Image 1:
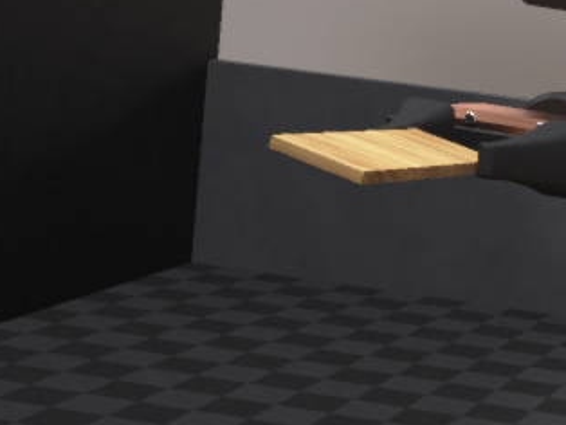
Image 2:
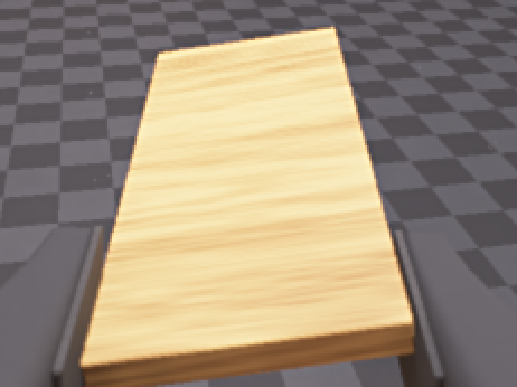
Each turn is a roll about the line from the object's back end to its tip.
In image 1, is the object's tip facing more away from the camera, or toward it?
toward
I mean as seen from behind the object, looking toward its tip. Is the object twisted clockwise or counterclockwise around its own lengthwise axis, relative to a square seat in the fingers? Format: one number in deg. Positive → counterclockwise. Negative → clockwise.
10.3
